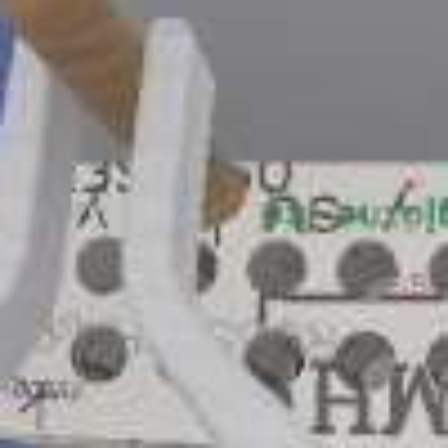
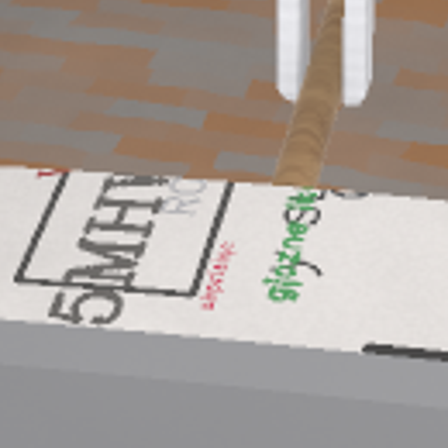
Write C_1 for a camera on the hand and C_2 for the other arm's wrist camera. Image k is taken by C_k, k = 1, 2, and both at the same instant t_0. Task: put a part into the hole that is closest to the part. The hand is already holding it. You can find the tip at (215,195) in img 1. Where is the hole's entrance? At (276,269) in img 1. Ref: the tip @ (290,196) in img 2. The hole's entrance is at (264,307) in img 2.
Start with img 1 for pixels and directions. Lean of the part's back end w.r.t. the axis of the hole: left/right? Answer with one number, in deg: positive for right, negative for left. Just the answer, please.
-1
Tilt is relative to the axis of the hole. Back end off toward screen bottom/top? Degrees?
Toward screen top, 3°
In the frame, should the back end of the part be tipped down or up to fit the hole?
down
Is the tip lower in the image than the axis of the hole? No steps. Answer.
no
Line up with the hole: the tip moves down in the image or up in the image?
down
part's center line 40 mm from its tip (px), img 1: (82,37)
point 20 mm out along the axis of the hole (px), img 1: (240,233)
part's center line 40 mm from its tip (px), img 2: (332,53)
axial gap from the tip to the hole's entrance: 25.8 mm
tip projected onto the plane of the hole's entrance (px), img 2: (254,320)
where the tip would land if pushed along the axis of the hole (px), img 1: (265,246)
